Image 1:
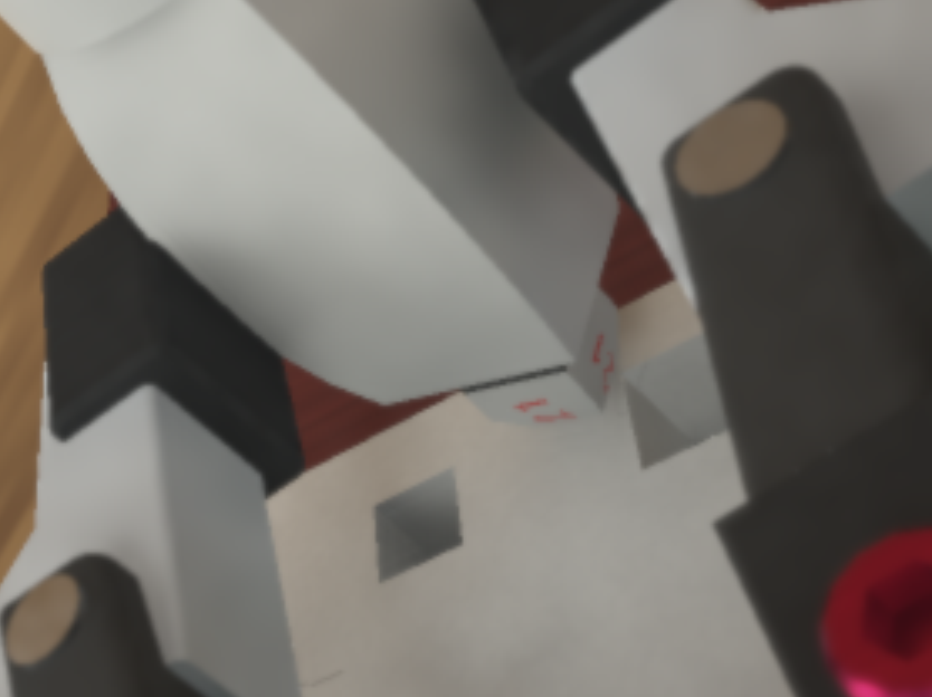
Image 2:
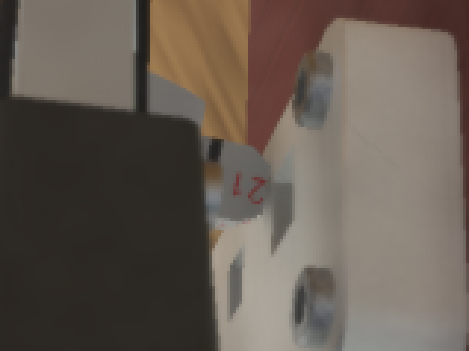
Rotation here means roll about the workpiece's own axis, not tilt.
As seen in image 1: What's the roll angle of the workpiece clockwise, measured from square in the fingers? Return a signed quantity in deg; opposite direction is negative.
28

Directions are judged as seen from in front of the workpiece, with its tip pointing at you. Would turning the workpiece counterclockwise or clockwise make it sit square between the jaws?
Clockwise

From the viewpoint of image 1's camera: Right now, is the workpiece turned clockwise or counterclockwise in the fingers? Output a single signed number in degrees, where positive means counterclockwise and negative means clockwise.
-28
